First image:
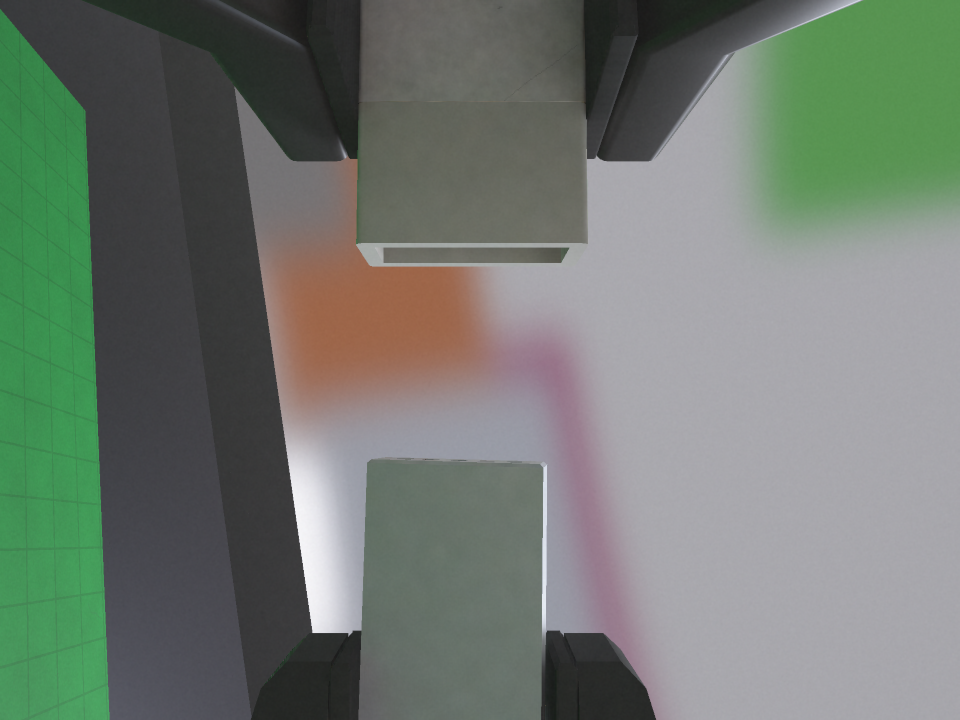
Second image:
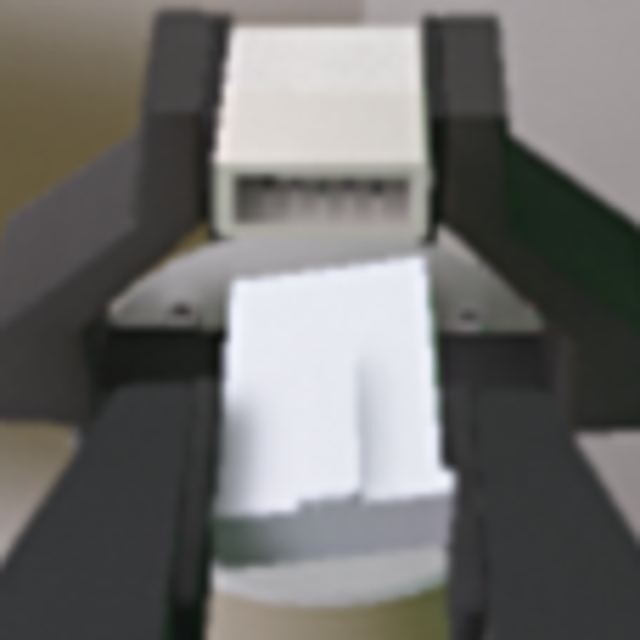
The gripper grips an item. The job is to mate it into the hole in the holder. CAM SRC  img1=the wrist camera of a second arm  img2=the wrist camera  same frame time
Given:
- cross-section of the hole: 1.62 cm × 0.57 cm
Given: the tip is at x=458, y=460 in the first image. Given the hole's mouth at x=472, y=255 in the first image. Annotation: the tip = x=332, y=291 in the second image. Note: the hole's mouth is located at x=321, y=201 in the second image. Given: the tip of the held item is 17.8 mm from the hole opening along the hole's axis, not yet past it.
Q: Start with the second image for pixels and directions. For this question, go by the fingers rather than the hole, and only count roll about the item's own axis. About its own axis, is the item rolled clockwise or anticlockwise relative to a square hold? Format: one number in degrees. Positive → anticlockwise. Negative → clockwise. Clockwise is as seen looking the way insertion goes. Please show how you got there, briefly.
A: Across its tip, its midline runs from x=238, y=303 to x=427, y=279
Square in the fingers, that would run from x=236, y=291 to x=428, y=291
So it's rolled about 10° anticlockwise
Final answer: 10
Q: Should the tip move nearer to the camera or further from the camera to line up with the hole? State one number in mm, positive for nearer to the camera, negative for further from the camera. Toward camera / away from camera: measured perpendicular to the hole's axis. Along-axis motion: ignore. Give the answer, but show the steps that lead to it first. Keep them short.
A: The second image: tip at x=332, y=291, hole at x=321, y=201
The first image: tip at x=458, y=460, hole at x=472, y=255
Let g be the gap along the axis, d the offset away from the second image's camera, and s the offset to the right in the second image
s ≈ 1.2 mm
In the second image it looks 7.4 mm out along the axis: 0.59 g + 0.81 d = 7.4
In the first image it looks 18.2 mm out along the axis: 0.97 g - 0.24 d = 18.2
Solving: g = 17.8 mm, d = -3.8 mm
Final answer: -3.8
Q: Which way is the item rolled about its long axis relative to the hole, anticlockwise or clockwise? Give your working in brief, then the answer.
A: Across its tip, its midline runs from x=238, y=303 to x=427, y=279
Matched to the hole, that would run from x=236, y=291 to x=428, y=291
So it's rolled about 10° anticlockwise
Final answer: anticlockwise
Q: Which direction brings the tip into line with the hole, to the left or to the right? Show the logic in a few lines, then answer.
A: Tip at x=332, y=291, hole at x=321, y=201
Gap along the axis ≈ 17.8 mm
Pushed straight in, it lands at x=335, y=167
Its miss has a component of 12.9 px to the right
Scale that way ≈ 11.18 px/mm
Offset = 12.9 / 11.18 = 1.2 mm
Final answer: left
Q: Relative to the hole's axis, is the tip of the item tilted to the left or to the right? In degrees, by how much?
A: left, 1°
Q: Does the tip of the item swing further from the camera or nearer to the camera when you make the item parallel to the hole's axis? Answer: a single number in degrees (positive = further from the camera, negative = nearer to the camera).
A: 0
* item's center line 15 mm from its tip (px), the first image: x=455, y=633
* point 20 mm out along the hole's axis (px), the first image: x=472, y=489
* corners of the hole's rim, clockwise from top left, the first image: x=374, y=247, x=569, y=247, x=561, y=263, x=383, y=263
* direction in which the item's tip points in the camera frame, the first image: [0.02, -0.99, 0.10]
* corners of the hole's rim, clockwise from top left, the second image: x=231, y=174, x=412, y=177, x=410, y=227, x=232, y=224
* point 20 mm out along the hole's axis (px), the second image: x=317, y=343
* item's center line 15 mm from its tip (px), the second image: x=333, y=415
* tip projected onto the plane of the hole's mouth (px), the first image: x=459, y=265
